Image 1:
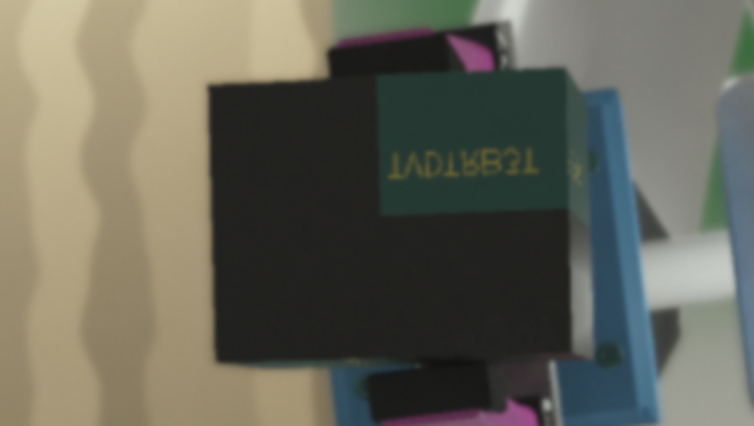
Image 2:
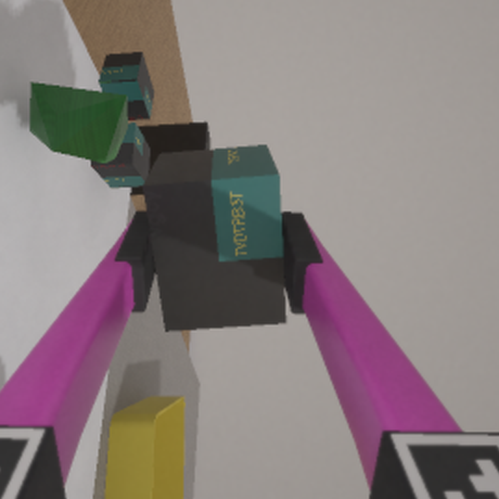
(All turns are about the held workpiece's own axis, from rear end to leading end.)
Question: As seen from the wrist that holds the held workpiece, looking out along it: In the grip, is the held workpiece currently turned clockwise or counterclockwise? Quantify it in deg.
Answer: Counterclockwise, 6°
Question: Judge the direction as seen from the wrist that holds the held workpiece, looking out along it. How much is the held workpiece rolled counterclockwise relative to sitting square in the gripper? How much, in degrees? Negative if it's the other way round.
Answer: 6
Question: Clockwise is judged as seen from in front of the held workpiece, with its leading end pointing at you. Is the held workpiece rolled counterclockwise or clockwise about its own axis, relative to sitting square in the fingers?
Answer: Clockwise
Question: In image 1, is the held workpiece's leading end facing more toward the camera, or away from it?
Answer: Toward
